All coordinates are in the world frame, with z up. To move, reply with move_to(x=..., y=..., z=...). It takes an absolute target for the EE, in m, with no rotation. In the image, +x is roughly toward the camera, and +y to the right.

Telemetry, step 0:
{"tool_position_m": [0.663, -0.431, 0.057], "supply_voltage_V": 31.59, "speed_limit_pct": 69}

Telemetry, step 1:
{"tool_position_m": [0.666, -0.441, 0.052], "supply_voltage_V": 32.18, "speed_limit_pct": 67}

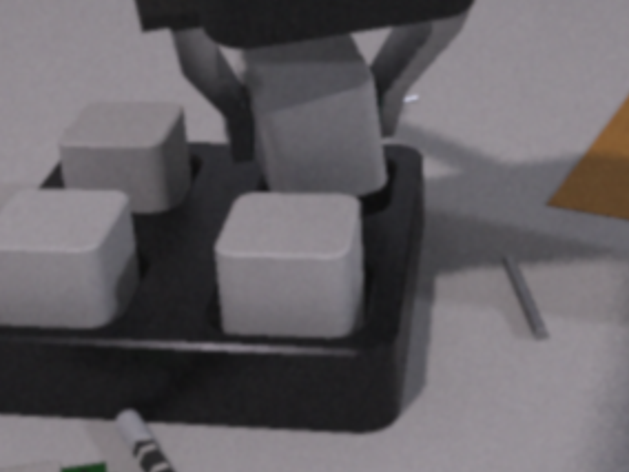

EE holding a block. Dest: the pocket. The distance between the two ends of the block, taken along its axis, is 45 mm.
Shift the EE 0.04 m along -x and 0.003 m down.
move_to(x=0.626, y=-0.441, z=0.049)
